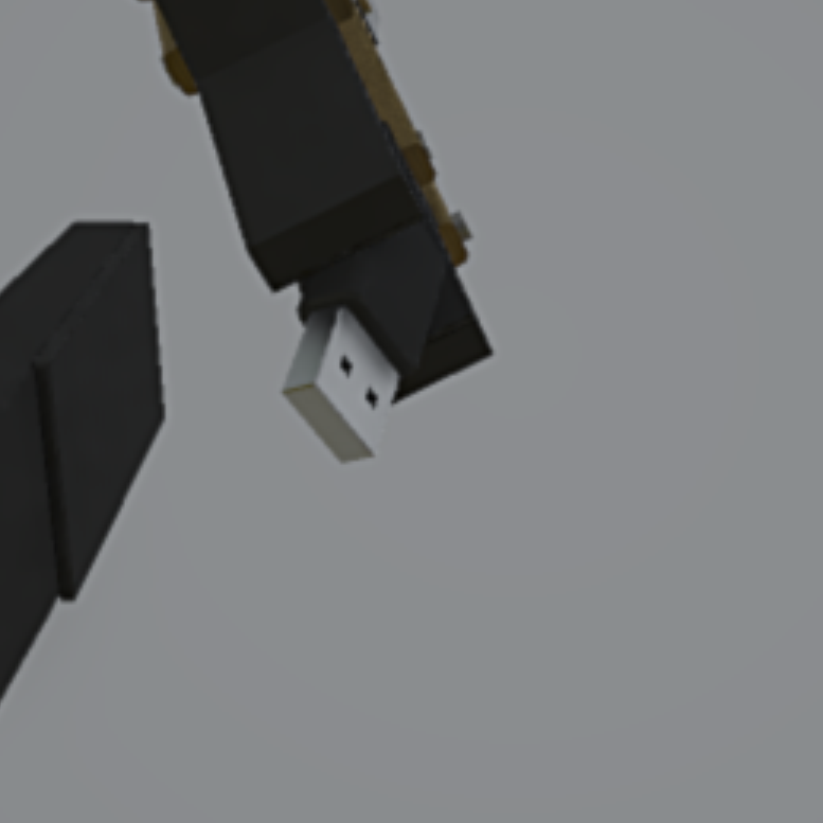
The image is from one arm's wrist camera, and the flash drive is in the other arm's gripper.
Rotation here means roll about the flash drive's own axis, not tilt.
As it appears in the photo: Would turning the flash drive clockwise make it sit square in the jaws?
Yes
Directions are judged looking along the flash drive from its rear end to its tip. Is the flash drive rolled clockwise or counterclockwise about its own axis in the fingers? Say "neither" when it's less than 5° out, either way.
Clockwise
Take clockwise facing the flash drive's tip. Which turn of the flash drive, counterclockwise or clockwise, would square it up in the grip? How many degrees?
Clockwise, 8°
